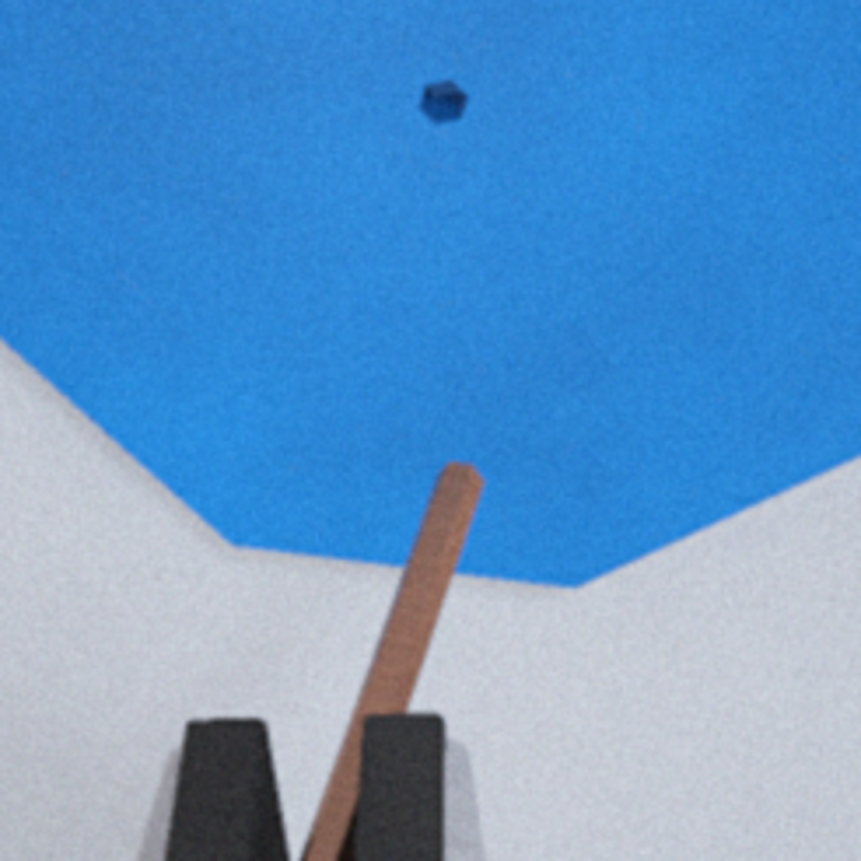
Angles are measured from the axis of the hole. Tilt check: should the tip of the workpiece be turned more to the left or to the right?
left
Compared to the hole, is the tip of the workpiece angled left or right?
Right.
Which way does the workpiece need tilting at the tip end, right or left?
Left
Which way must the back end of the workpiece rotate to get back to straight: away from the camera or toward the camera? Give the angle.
Toward the camera, 4°
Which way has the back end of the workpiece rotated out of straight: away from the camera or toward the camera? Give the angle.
Away from the camera, 4°
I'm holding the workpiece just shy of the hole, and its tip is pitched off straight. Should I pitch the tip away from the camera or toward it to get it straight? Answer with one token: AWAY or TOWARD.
AWAY
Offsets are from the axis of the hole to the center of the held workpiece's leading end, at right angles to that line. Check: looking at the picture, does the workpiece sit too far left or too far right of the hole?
Too far right
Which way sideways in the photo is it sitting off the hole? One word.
right
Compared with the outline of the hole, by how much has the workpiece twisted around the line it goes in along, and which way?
Clockwise, 10°.
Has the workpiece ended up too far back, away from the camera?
Yes
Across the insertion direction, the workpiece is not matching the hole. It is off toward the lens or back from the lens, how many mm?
Back from the lens, 7 mm.
